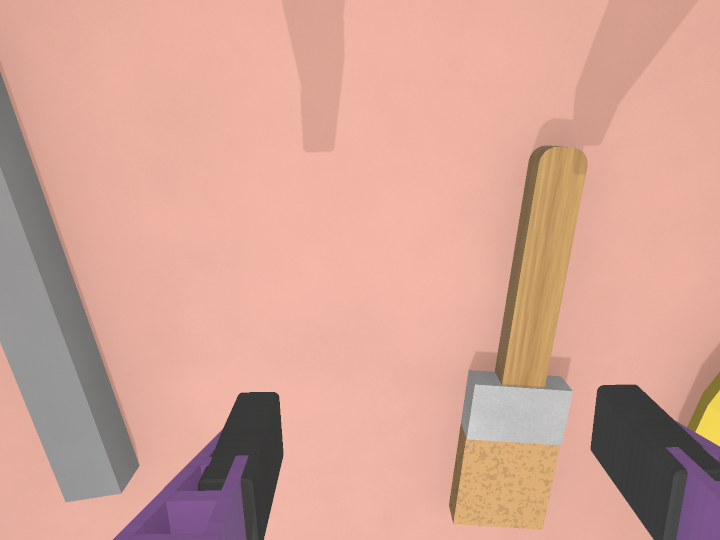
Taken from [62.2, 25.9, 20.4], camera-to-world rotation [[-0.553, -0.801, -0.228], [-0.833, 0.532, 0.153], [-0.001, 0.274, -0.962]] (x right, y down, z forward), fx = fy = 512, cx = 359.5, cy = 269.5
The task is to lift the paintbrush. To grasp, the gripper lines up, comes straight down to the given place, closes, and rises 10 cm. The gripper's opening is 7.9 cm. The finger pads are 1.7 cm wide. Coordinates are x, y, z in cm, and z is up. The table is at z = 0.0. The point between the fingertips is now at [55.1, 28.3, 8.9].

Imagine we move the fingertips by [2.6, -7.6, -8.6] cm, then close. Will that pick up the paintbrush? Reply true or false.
true
